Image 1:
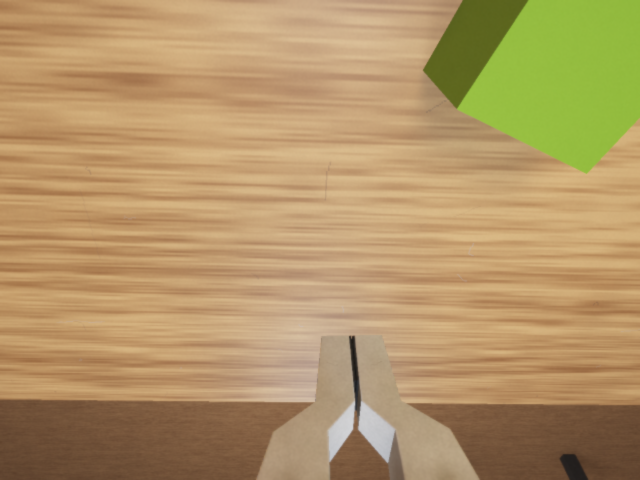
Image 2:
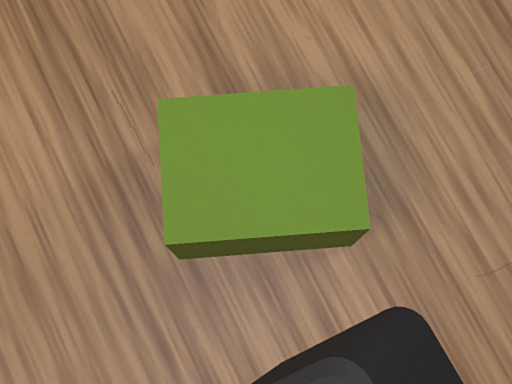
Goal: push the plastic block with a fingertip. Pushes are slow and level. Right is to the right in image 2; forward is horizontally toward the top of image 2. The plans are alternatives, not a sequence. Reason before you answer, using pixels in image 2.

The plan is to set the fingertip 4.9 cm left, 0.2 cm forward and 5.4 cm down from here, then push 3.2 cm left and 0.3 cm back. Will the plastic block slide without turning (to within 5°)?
Center of mass: (261, 177)
Path: (418, 213) to (327, 221)
Looking along the push, its line passes 1.6 cm left of the center of mass.
Pushing on the left turns it clockwise.
Answer: No

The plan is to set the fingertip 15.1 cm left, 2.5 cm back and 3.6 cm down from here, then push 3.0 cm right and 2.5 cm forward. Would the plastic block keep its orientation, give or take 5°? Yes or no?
Center of mass: (261, 177)
Path: (116, 287) to (211, 209)
The line of the push goes through the center of mass.
That leaves almost no lever to turn it.
Answer: Yes
